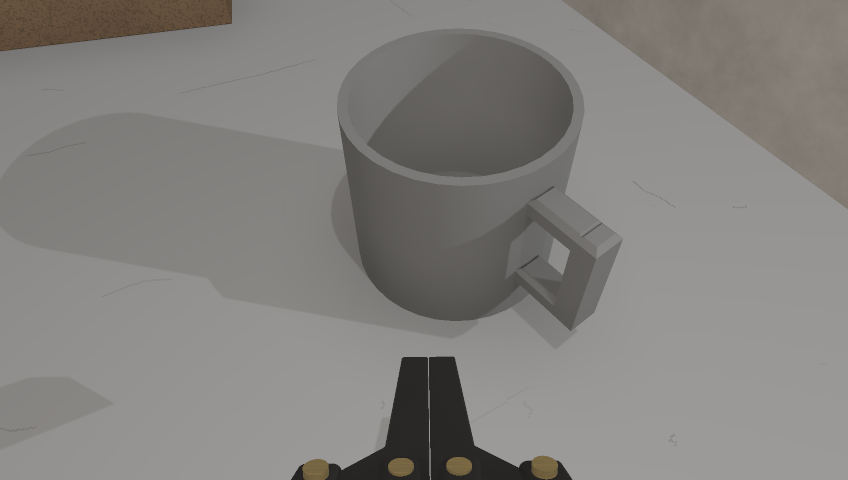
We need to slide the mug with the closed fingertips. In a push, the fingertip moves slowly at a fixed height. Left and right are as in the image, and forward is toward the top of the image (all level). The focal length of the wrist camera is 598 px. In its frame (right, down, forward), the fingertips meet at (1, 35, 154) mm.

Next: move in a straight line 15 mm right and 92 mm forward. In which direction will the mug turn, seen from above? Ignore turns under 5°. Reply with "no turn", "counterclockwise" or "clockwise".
no turn

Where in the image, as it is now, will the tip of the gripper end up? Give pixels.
(470, 135)

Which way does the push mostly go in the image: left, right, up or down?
up

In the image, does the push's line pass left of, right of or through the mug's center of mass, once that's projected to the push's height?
Through it

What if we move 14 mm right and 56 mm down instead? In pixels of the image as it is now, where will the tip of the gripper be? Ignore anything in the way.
(471, 452)

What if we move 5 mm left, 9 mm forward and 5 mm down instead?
(411, 353)

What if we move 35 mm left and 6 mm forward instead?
(294, 354)

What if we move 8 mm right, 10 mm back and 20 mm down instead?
(460, 443)

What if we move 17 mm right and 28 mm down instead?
(486, 418)

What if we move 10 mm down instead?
(428, 392)

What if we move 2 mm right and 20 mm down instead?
(435, 407)
